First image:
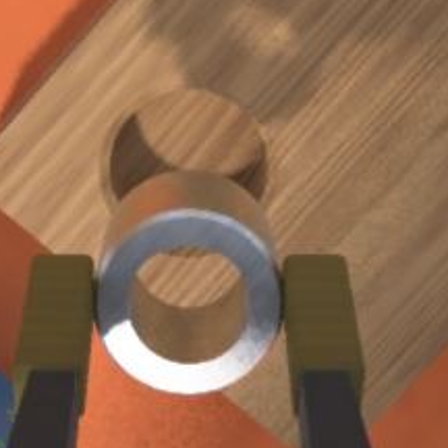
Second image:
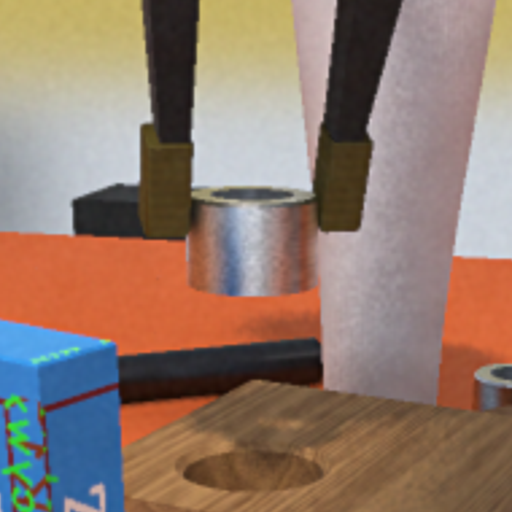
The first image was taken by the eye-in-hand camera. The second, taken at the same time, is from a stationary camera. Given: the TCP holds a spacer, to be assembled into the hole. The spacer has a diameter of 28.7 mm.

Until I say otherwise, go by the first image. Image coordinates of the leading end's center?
[188, 254]
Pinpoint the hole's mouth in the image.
[188, 170]
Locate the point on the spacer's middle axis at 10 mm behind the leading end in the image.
[188, 279]
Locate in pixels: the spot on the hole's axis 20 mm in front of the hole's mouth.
[189, 205]
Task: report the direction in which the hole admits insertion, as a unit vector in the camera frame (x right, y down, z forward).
[0.00, -0.11, 0.99]
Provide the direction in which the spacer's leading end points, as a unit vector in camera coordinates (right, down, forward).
[0.00, -0.11, 0.99]
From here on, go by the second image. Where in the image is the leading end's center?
[252, 283]
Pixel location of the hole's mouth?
[253, 464]
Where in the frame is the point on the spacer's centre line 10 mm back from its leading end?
[252, 237]
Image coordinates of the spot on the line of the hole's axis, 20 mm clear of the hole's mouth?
[253, 381]
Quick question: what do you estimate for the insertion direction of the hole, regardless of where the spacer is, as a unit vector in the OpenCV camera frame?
[-0.02, 0.92, 0.40]
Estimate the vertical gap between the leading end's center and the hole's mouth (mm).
42
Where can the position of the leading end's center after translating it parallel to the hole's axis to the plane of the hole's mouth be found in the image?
[253, 464]
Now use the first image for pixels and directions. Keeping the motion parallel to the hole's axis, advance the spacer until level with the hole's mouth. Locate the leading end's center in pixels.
[188, 171]
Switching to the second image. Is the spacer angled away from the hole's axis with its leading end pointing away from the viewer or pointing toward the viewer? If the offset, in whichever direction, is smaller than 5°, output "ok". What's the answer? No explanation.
ok
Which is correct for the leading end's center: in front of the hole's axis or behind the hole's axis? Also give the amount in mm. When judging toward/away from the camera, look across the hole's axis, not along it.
0 mm
